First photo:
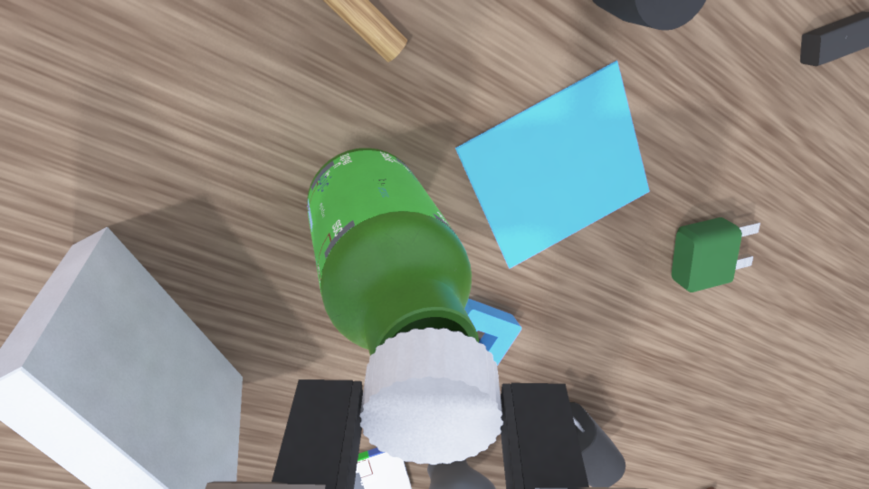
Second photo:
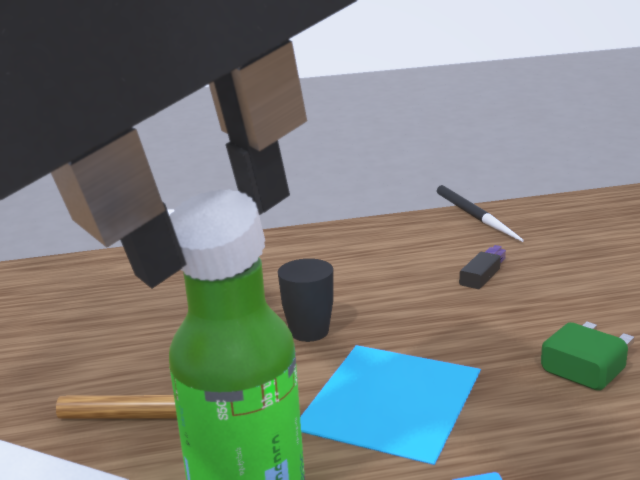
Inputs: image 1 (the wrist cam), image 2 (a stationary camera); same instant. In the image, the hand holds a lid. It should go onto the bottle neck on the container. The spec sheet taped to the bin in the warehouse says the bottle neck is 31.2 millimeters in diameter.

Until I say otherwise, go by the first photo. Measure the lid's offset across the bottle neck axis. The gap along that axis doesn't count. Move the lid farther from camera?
No

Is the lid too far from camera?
Yes

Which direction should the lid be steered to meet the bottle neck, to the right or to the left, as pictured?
It should be steered to the right.

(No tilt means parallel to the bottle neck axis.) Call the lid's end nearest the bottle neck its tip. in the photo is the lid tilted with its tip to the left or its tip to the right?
right

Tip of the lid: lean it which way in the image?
Left

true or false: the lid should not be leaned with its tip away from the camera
false

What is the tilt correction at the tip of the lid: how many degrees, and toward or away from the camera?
4° away from the camera
